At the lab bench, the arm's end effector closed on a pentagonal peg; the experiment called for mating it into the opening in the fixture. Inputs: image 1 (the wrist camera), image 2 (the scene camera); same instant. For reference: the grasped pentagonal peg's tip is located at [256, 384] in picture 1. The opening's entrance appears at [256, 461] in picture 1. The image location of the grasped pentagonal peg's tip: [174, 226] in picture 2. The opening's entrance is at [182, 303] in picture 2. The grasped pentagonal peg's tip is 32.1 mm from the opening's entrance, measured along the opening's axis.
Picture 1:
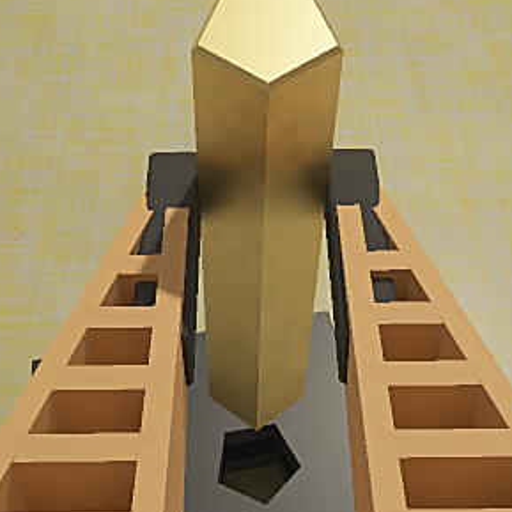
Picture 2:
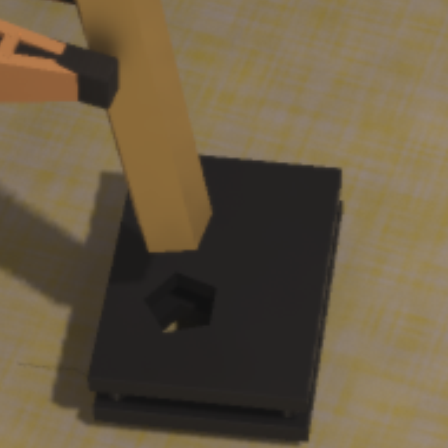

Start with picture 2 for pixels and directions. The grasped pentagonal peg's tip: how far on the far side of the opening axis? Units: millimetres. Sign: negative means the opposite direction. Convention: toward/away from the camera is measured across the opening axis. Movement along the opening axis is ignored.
0.0
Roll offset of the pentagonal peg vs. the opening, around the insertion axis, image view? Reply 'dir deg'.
cw 11
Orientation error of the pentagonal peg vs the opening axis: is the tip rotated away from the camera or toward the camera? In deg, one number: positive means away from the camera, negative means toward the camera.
-1
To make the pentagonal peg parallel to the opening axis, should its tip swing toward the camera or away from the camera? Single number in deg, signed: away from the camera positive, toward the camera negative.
1
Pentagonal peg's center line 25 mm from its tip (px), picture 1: [257, 323]
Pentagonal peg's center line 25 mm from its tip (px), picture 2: [156, 161]
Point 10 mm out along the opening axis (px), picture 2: [179, 280]
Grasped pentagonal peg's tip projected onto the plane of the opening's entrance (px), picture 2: [182, 303]
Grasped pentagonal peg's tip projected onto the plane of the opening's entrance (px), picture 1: [256, 460]
